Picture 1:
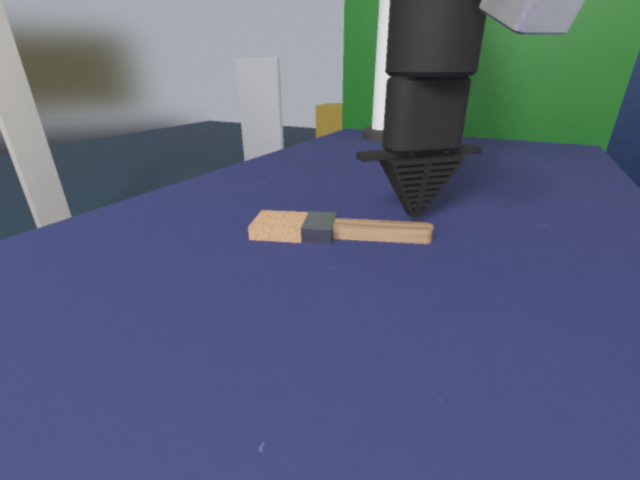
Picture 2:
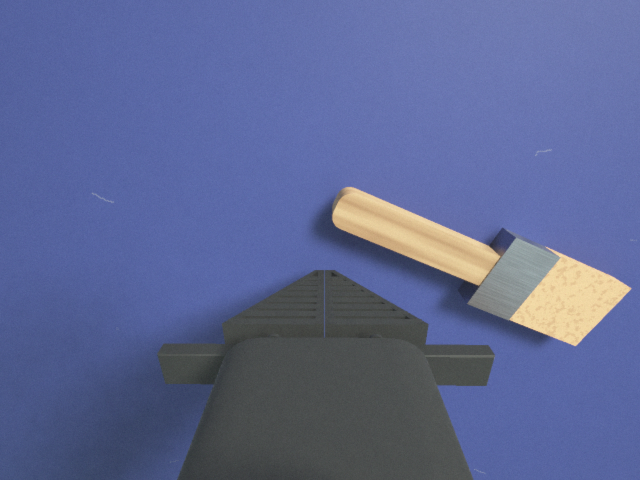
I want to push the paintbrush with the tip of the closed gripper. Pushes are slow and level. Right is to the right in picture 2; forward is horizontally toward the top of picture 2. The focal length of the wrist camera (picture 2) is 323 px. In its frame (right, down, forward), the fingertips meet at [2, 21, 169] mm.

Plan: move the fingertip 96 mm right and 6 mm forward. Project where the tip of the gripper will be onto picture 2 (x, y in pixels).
[513, 270]

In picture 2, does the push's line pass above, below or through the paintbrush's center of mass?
Through it

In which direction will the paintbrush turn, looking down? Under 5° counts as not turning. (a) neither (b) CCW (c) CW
a
